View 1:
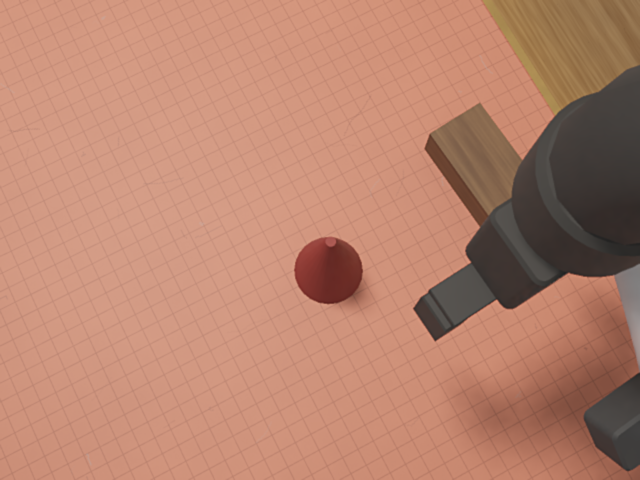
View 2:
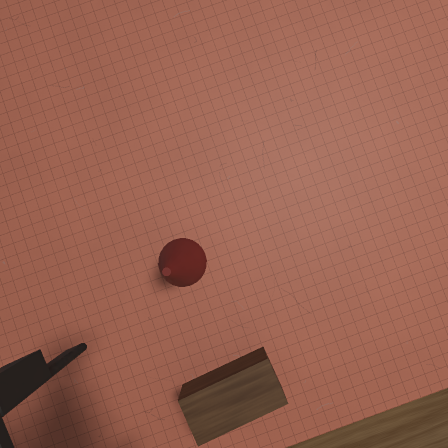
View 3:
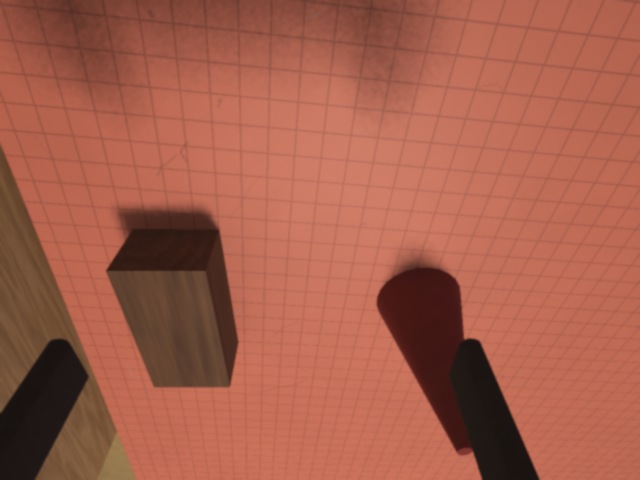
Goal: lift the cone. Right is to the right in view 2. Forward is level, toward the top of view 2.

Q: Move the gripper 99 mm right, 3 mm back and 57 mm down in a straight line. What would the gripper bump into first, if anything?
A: Nothing
